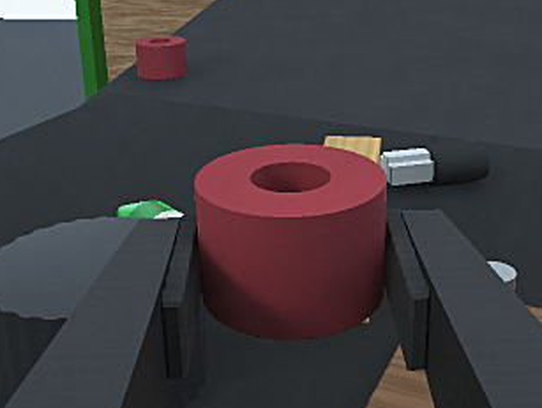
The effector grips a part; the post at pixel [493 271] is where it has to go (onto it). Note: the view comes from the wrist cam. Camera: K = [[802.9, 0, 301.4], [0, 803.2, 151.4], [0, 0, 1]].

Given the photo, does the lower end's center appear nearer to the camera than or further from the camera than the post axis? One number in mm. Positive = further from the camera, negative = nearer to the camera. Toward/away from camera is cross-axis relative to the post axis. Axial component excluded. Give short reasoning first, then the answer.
Lower end at [293, 290], post at [493, 271]
Gap along the axis ≈ 3.3 mm
Pushed straight on, it lands at [293, 310]
Its miss has a component of 49.2 px nearer to the camera
Scale that way ≈ 3.41 px/mm
Offset = 49.2 / 3.41 = 14.4 mm
Answer: -14.4
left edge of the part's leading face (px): [204, 285]
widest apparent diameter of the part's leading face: 181 px
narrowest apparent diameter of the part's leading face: 93 px
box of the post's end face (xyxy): [472, 261, 516, 282]
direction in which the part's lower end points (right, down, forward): [0.01, 0.94, 0.35]
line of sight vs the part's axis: 60 degrees
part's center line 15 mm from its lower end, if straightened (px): [290, 191]
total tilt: 0 degrees
